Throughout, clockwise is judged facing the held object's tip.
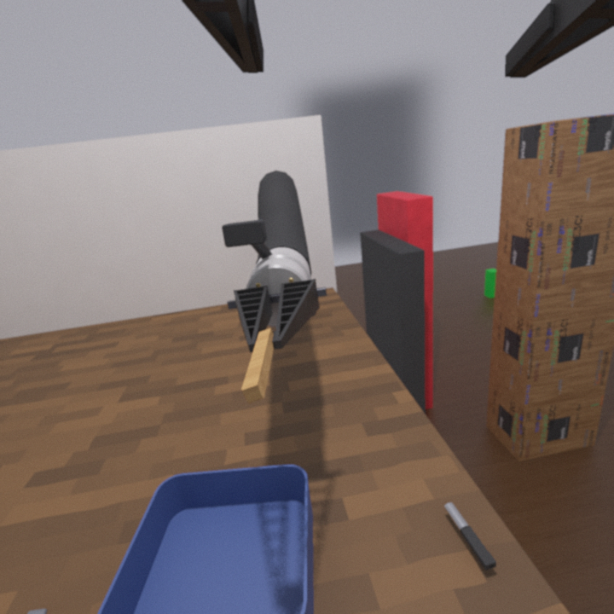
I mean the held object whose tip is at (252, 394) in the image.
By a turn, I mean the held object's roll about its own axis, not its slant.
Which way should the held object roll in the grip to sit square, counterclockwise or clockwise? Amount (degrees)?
13 degrees clockwise
